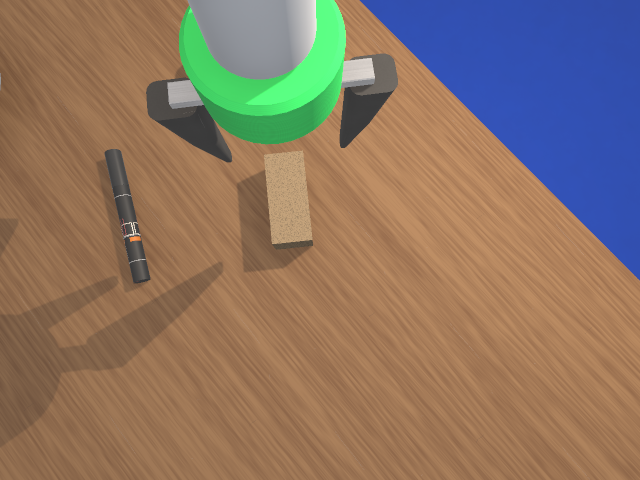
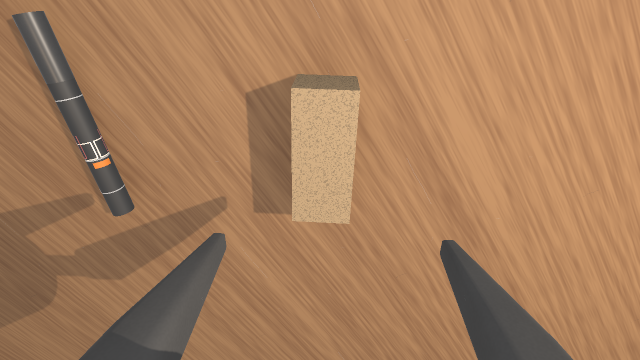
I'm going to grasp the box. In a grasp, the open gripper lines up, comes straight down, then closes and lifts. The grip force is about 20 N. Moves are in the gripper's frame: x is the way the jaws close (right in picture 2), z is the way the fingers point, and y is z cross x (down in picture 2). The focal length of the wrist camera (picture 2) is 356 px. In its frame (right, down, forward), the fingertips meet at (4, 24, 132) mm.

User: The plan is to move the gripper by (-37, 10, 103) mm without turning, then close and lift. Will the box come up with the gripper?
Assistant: No.

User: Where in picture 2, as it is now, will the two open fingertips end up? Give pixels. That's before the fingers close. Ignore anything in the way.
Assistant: (215, 152) and (338, 155)

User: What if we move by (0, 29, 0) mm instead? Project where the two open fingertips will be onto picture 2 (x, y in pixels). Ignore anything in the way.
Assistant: (234, 297) and (429, 304)

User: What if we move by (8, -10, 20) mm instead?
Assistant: (255, 190) and (452, 195)

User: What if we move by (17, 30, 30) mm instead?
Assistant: (283, 252) and (449, 257)

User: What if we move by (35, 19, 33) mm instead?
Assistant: (322, 231) and (492, 236)

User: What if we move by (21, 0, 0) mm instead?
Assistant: (281, 242) and (499, 248)

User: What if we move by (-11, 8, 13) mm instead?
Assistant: (210, 234) and (402, 240)
